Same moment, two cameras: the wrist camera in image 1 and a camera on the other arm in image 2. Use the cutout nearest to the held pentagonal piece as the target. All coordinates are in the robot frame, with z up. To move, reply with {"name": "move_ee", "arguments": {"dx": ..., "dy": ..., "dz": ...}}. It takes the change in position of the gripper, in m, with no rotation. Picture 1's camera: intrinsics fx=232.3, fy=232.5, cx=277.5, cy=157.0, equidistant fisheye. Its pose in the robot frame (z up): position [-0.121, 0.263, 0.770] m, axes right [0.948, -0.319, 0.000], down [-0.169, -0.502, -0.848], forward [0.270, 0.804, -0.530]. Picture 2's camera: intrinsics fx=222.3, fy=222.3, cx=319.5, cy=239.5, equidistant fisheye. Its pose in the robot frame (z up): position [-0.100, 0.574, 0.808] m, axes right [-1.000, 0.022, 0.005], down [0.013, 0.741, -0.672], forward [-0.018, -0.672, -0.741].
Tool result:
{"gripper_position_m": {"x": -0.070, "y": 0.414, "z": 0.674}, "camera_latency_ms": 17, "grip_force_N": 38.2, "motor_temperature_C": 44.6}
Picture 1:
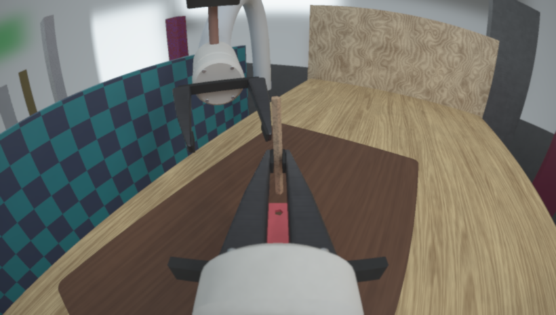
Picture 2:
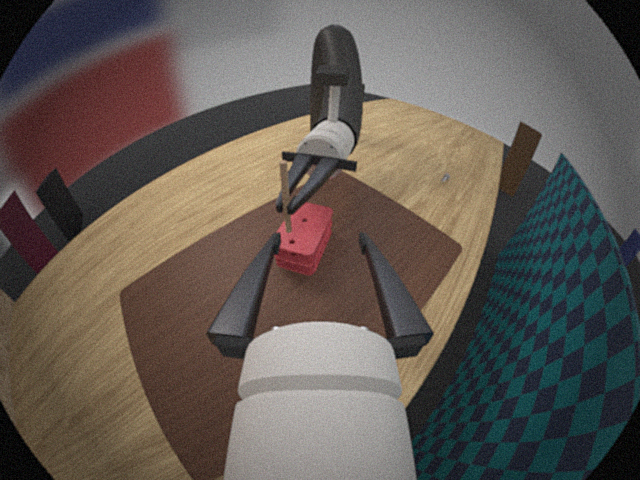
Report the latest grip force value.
38.2 N
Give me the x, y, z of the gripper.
{"x": -0.070, "y": 0.414, "z": 0.674}
